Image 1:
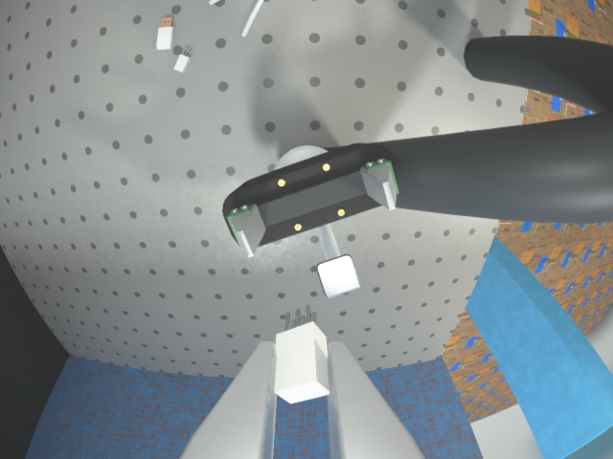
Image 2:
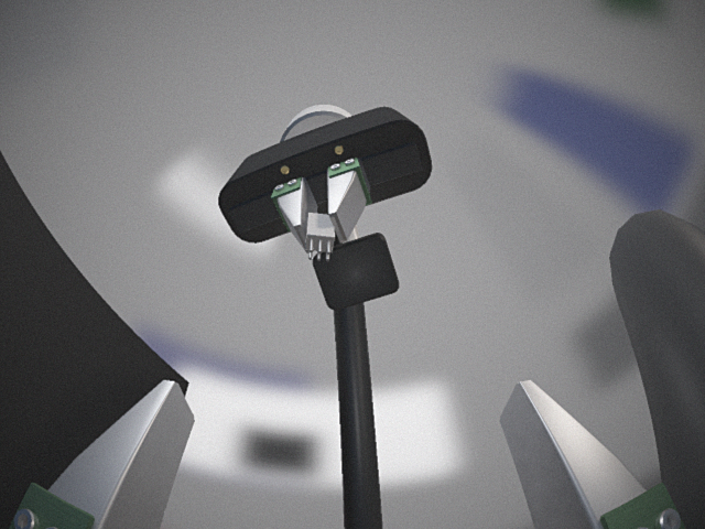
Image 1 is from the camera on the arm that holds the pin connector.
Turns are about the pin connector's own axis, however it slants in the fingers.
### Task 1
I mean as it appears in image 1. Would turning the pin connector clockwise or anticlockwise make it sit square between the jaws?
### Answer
Clockwise

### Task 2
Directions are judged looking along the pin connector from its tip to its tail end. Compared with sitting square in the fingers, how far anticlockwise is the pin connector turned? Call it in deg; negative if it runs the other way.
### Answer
-29

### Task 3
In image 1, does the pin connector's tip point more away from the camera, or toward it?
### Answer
Away

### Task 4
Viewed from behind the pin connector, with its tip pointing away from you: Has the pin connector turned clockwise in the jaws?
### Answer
No

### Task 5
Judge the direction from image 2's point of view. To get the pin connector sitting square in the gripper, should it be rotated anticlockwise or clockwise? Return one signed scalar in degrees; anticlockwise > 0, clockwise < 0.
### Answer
29
